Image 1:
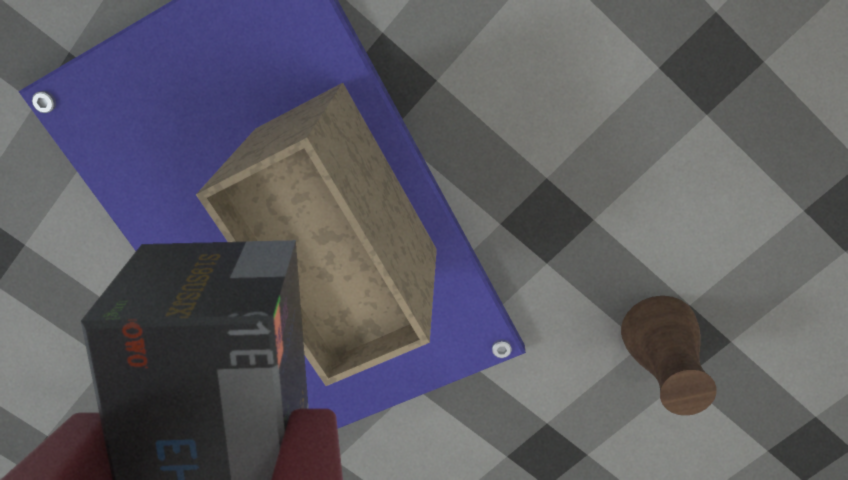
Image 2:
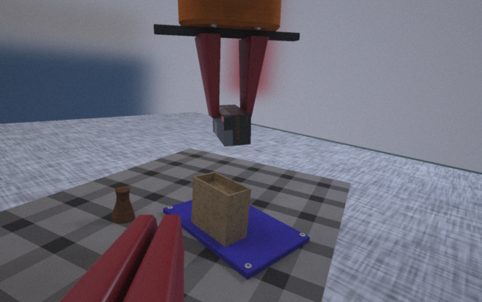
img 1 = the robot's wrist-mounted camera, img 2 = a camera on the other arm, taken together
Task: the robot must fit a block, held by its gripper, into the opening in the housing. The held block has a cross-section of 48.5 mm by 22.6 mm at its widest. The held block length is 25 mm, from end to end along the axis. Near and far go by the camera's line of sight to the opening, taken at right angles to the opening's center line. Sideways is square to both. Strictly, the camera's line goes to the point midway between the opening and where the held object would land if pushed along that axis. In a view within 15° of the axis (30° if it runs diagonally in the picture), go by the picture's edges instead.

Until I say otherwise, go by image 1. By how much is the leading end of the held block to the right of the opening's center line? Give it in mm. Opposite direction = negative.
-6
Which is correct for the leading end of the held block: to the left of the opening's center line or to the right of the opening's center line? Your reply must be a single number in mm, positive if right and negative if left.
-6
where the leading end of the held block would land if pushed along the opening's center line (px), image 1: (292, 260)
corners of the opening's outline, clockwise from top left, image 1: (206, 197), (304, 148), (419, 339), (328, 378)
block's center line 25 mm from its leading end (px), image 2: (230, 109)
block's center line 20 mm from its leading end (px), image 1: (209, 460)
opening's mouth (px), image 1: (317, 271)
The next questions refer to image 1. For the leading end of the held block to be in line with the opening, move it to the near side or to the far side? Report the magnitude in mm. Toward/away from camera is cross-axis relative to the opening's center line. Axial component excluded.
0 mm
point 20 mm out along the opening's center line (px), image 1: (298, 318)
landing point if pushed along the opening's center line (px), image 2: (227, 183)
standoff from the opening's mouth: 44 mm
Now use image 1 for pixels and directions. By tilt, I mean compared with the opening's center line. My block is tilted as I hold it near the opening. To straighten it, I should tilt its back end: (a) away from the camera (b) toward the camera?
a
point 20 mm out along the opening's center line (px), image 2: (222, 162)
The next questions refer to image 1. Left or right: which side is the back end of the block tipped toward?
Right
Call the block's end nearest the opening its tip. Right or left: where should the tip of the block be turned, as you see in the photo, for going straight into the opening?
right
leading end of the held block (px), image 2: (230, 137)
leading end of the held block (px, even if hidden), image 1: (236, 380)
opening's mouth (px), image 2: (221, 182)
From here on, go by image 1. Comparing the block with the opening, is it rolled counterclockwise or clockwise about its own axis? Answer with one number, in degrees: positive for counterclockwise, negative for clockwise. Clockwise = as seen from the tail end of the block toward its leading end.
-27.2
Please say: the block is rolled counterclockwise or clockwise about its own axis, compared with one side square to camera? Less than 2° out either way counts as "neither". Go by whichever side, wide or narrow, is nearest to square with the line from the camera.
counterclockwise
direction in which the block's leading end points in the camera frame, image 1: [-0.05, -0.37, 0.93]
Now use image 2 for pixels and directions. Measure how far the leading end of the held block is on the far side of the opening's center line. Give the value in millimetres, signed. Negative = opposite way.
-1
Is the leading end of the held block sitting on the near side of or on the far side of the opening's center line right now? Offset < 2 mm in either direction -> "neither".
neither
